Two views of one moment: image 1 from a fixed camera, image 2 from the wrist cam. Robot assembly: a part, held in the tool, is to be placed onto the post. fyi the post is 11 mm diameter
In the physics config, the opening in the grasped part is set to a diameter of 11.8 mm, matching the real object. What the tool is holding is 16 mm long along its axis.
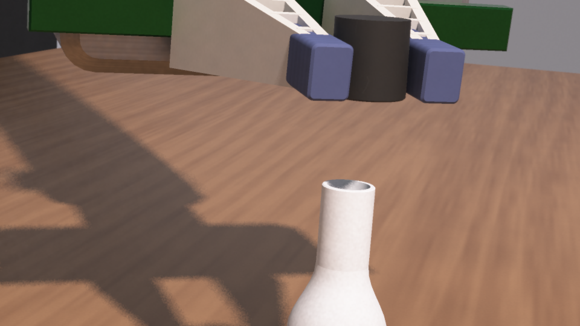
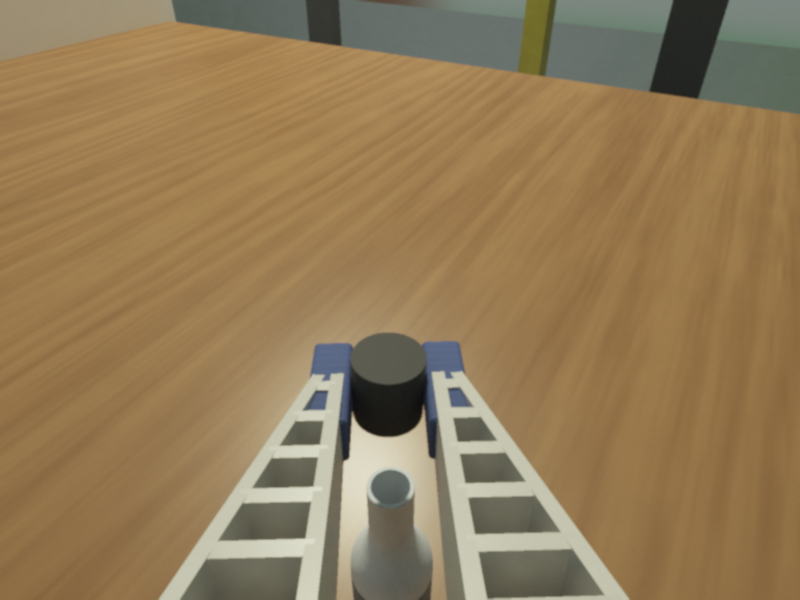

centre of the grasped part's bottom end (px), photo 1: x=367, y=96
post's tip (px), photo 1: x=348, y=185
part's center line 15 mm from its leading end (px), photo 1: x=372, y=20
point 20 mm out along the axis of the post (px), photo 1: x=356, y=88
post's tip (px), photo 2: x=390, y=486
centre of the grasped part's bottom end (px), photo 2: x=387, y=410
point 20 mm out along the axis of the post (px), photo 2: x=389, y=428
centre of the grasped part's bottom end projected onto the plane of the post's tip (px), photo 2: x=388, y=466
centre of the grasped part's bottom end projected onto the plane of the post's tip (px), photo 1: x=359, y=191
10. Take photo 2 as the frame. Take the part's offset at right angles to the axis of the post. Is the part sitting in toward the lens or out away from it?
out
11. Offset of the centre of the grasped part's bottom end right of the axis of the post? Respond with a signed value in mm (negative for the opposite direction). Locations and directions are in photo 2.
-0.3
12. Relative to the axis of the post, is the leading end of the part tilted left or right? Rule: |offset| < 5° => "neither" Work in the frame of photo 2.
neither
